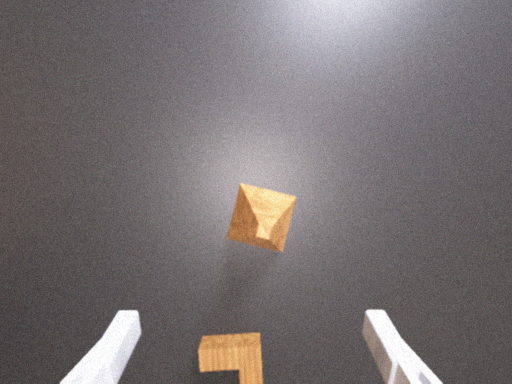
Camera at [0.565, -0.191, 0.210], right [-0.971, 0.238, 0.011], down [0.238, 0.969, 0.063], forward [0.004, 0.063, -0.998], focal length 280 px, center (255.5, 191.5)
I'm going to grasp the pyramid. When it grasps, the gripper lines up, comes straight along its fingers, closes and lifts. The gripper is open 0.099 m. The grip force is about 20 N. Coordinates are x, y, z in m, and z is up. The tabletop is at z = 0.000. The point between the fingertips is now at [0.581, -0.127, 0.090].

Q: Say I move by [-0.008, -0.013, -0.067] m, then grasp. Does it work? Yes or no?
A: No

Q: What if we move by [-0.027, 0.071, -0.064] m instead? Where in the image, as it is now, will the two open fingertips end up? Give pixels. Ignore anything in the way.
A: [243, 360] and [386, 359]

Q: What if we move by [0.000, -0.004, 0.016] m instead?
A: [119, 334] and [377, 334]
